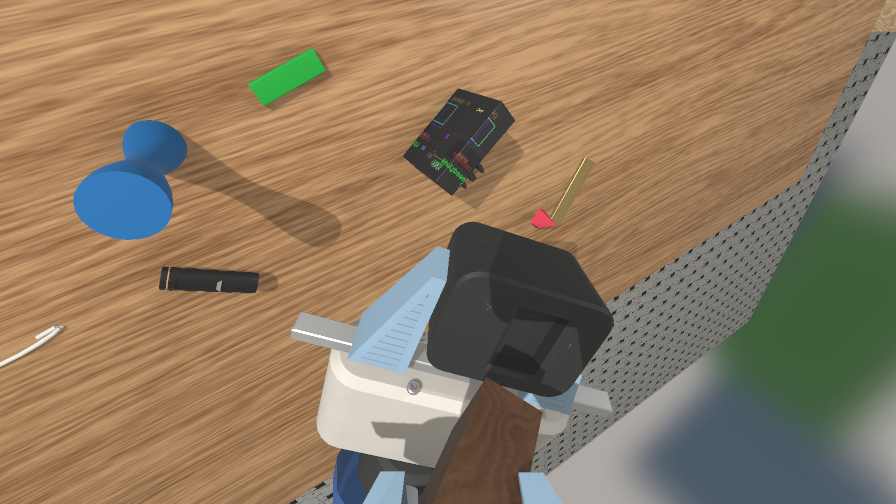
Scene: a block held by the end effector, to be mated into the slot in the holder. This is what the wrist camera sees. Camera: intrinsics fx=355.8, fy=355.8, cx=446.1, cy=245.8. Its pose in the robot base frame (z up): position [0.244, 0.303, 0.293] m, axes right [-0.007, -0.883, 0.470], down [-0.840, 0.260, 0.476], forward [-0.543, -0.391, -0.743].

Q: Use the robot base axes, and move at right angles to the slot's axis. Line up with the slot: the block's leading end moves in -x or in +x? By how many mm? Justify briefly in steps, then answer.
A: Move right ≈ 11.4 mm, along [0.22, -0.87, 0.44]
Move away from the camera ≈ 0.1 mm, along [-0.97, -0.15, 0.19]
x: 11.4 × 0.22 + 0.1 × -0.97 = 2.4 mm
Answer: +x, 2.4 mm
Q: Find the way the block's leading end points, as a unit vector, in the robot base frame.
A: [-0.15, -0.77, -0.62]
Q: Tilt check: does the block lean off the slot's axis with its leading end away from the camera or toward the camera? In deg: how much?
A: Away, 9°
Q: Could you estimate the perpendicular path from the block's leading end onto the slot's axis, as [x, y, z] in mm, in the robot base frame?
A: [2.4, -9.9, 5.1]
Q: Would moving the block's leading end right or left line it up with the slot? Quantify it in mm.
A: Right, 11.4 mm
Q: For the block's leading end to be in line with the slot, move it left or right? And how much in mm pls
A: Right, 11.4 mm
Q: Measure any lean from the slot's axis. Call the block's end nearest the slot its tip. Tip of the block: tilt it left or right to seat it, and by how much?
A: Left by 21°
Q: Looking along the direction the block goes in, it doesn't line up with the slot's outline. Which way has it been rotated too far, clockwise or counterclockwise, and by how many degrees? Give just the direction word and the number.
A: clockwise 2
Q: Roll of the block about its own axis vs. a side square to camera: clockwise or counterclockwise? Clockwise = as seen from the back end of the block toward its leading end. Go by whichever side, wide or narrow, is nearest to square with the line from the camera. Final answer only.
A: Clockwise
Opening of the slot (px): (528, 346)
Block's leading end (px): (494, 418)
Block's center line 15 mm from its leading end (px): (472, 482)
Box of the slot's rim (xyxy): [489, 309, 571, 379]
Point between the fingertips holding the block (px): (460, 494)
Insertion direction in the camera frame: [0.00, -0.46, 0.89]
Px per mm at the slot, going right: 3.8
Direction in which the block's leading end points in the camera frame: [0.38, -0.37, 0.84]
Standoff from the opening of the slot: 19.9 mm
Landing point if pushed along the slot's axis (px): (486, 353)
